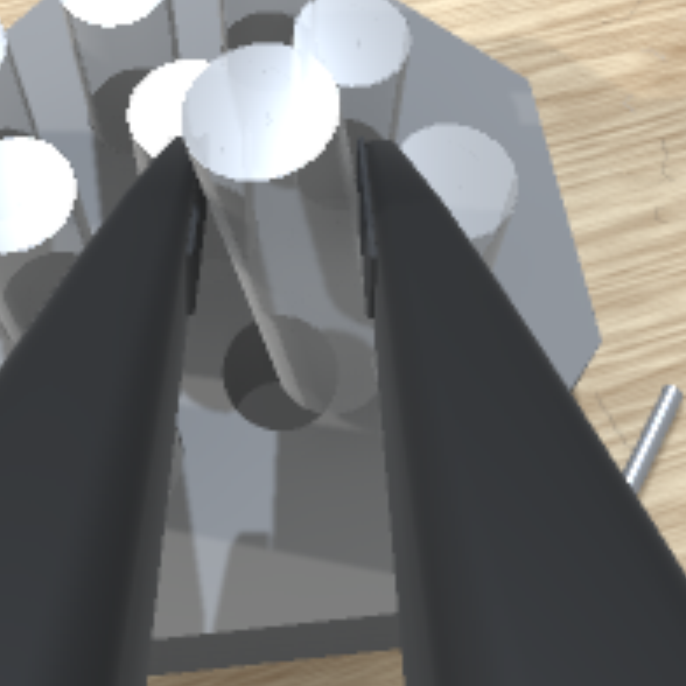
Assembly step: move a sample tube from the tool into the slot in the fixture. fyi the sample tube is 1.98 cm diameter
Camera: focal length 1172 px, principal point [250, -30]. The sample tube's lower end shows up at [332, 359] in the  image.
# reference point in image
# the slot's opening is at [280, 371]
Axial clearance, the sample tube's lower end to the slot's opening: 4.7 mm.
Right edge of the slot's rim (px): [338, 375]
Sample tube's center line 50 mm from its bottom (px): [293, 225]
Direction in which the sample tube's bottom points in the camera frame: [0.17, 0.63, 0.76]
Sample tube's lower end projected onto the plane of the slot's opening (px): [331, 368]
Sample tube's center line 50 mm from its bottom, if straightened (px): [344, 234]

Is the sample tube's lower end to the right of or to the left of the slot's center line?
Right

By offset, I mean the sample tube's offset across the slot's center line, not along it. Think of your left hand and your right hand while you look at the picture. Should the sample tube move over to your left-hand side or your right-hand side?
It should move over to the left-hand side.

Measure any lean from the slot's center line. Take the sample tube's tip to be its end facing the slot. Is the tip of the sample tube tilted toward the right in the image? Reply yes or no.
yes

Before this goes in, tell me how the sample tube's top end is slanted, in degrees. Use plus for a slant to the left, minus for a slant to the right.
+8°

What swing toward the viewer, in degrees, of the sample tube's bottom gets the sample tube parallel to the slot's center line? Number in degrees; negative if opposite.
-1

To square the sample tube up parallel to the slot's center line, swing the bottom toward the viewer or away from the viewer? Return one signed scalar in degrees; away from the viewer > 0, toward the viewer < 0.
1

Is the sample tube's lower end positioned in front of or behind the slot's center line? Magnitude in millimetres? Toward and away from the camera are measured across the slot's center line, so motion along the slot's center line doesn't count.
Behind, 1 mm

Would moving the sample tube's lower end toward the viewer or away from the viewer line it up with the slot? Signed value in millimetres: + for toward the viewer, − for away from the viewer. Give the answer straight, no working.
1
